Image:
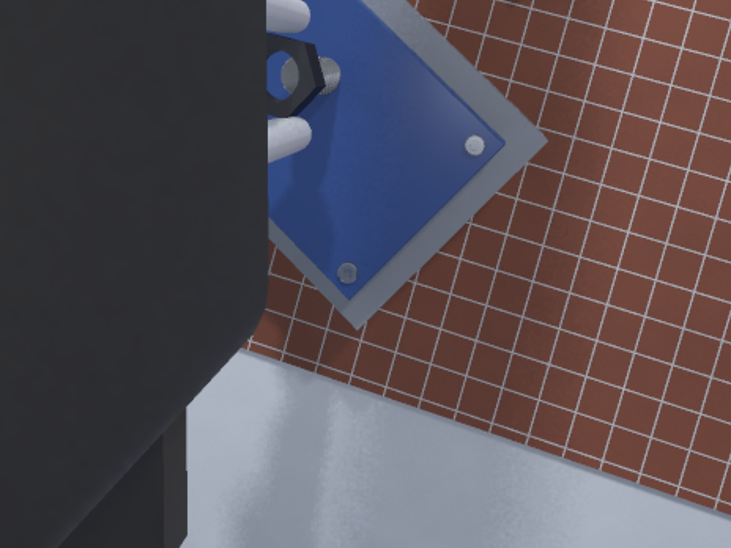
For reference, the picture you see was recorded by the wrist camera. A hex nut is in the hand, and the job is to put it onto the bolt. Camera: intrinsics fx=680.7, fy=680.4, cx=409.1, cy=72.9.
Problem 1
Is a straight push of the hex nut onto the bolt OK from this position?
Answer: Yes. It's lined up and straight, so guide it straight on.
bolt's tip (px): (300, 75)
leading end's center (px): (286, 75)
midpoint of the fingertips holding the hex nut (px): (290, 75)
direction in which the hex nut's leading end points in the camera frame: [0.13, -0.01, 0.99]
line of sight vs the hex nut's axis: 18°
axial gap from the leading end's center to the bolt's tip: 0.0111 m
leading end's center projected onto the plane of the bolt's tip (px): (300, 74)
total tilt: 0°
